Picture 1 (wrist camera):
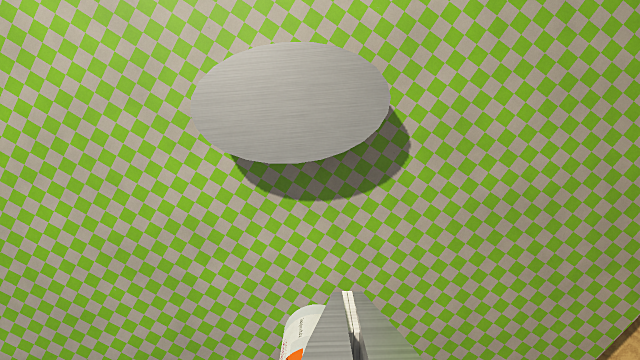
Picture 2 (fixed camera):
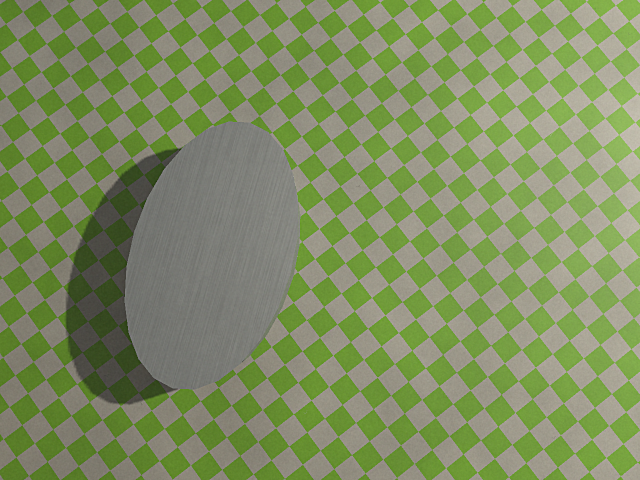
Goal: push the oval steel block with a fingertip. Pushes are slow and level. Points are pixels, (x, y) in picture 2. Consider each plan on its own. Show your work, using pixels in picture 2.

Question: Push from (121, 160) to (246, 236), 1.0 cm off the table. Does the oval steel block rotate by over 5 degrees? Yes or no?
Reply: Center of mass: (218, 255)
Looking along the push, its line passes 1.8 cm left of the center of mass.
Pushing on the left turns it clockwise.
Answer: Yes

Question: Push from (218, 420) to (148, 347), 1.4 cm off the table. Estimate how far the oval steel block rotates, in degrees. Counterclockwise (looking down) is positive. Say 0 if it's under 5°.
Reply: Center of mass: (218, 255)
Looking along the push, its line passes 6.5 cm left of the center of mass.
Pushing on the left turns it clockwise.
Answer: -26
